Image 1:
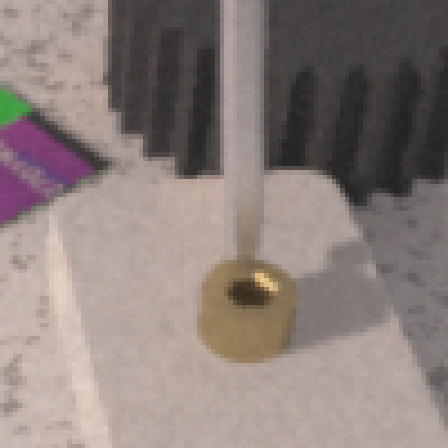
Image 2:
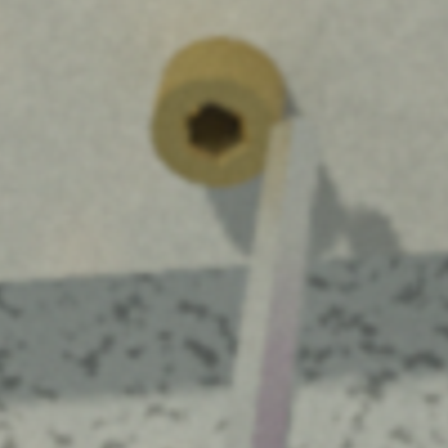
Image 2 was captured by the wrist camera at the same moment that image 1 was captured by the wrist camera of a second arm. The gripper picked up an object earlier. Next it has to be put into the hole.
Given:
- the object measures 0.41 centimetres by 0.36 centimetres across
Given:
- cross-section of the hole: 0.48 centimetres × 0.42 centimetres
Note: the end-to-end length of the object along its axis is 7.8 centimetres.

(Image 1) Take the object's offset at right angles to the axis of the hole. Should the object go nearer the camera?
Yes
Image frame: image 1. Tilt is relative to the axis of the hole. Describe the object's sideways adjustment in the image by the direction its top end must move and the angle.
Right, 6°
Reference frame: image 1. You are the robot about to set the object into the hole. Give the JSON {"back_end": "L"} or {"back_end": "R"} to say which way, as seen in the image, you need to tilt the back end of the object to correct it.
{"back_end": "R"}
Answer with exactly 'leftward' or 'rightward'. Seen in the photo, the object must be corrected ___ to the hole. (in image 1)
rightward
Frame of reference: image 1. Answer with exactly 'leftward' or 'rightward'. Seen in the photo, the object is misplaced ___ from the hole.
leftward
